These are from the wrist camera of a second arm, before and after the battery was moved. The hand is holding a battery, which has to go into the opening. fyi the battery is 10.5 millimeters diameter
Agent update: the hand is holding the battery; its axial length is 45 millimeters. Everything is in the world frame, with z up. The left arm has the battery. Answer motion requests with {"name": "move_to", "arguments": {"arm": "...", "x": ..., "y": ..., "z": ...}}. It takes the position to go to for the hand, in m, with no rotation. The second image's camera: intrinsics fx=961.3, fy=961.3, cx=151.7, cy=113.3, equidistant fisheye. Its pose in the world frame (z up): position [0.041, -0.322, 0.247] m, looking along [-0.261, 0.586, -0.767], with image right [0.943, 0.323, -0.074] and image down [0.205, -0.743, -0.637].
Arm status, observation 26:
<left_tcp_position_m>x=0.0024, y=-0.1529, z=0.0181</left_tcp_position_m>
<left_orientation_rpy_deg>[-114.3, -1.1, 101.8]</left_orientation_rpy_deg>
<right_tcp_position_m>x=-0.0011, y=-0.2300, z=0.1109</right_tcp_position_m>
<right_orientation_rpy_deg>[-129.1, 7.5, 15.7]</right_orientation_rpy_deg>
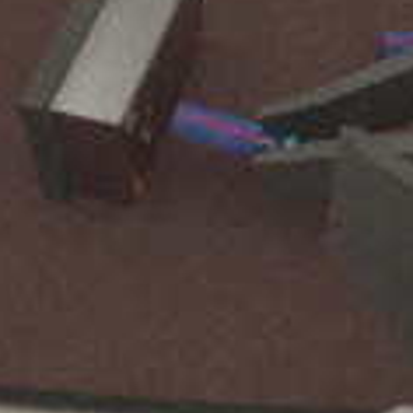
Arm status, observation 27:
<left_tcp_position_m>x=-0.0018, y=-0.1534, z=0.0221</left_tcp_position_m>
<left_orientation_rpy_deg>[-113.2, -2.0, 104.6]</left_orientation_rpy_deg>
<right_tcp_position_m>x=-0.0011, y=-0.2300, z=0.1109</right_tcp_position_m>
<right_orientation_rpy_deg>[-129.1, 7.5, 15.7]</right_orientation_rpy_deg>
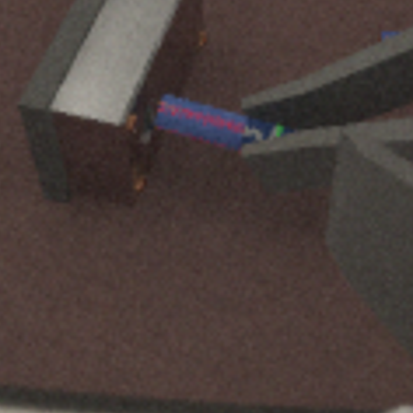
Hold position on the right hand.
{"name": "move_to", "arguments": {"arm": "right", "x": -0.0011, "y": -0.2300, "z": 0.1109}}

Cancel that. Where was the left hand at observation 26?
x=0.0024, y=-0.1529, z=0.0181

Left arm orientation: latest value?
[-113.2, -2.0, 104.6]
